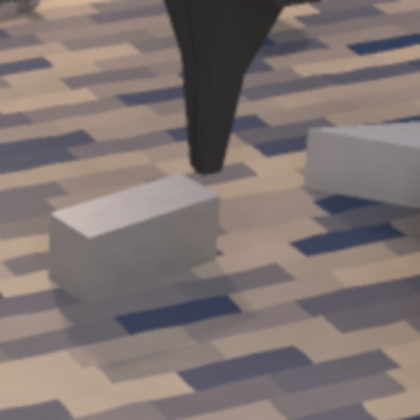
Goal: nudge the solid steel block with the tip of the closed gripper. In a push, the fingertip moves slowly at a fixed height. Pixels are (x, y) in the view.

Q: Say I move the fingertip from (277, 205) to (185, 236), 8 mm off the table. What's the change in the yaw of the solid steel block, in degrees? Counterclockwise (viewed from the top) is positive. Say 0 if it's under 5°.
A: 0
